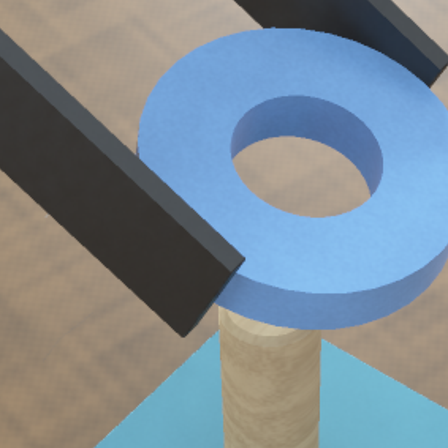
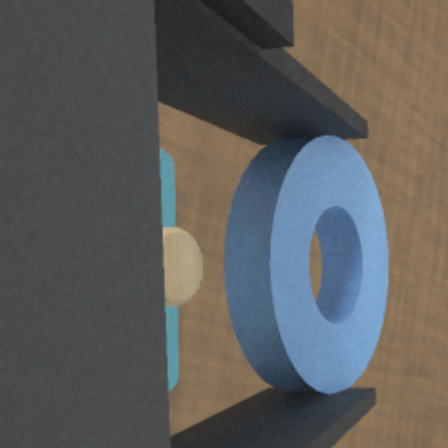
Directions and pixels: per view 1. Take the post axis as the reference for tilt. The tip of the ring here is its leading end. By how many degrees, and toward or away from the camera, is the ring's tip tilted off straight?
8 degrees, away from the camera.
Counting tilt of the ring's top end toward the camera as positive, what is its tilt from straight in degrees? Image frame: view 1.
8°
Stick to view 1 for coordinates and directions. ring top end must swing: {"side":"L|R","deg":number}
{"side":"L","deg":9}
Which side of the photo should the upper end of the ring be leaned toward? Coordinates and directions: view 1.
The left.
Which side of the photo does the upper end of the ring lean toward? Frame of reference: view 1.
The right.
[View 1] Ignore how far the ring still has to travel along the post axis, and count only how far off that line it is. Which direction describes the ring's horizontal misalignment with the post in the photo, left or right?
Right
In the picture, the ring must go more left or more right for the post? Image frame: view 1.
More left
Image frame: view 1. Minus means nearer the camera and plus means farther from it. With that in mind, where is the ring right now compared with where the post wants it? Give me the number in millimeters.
-4 mm
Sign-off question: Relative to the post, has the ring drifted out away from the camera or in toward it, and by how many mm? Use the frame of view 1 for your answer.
In toward the camera, 4 mm
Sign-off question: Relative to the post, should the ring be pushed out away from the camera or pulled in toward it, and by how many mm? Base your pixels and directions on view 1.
Out away from the camera, 4 mm
